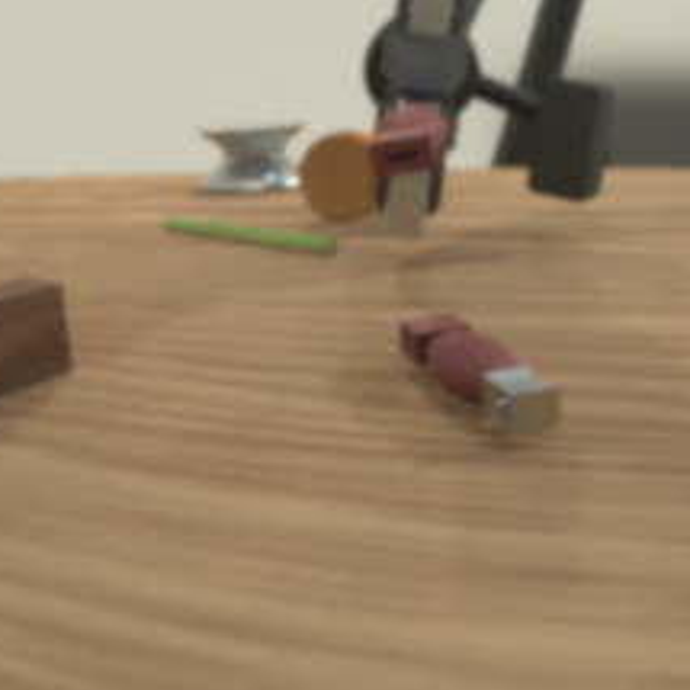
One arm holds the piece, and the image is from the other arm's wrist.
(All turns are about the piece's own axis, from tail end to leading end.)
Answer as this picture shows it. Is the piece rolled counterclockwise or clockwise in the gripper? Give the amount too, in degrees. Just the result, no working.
Counterclockwise, 16.8 deg
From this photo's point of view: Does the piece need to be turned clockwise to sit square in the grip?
Yes
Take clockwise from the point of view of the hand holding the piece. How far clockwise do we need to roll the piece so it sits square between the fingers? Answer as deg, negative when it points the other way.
-16.8
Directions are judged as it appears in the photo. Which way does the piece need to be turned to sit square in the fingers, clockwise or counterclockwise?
Clockwise
